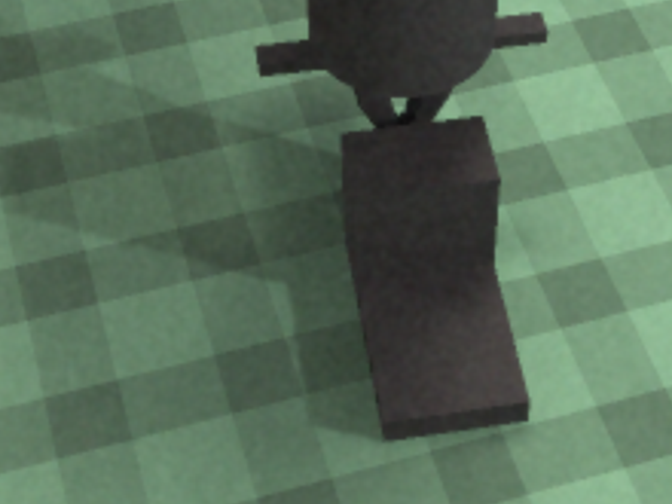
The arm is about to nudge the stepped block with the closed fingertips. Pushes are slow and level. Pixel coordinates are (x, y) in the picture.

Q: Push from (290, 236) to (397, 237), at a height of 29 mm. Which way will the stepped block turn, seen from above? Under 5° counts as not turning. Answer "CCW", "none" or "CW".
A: none
